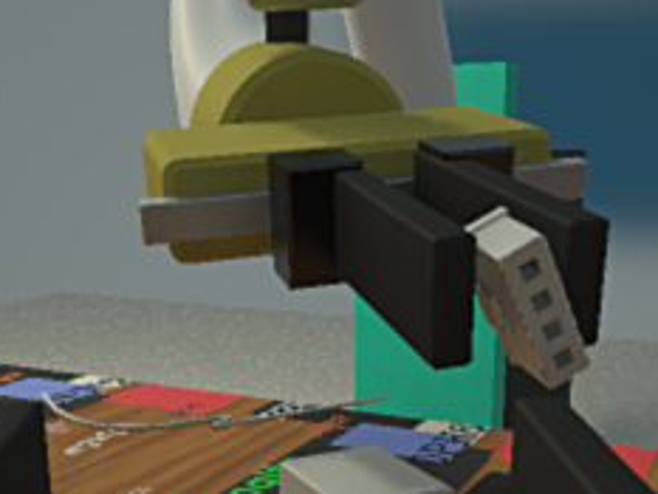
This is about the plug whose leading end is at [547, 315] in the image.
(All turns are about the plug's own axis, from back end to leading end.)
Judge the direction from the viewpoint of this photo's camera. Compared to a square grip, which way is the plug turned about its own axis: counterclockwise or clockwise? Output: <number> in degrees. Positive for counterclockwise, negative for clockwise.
24
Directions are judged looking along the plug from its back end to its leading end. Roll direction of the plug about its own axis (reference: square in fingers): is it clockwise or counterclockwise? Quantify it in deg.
Clockwise, 24°
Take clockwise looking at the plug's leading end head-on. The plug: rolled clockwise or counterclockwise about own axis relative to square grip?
Counterclockwise
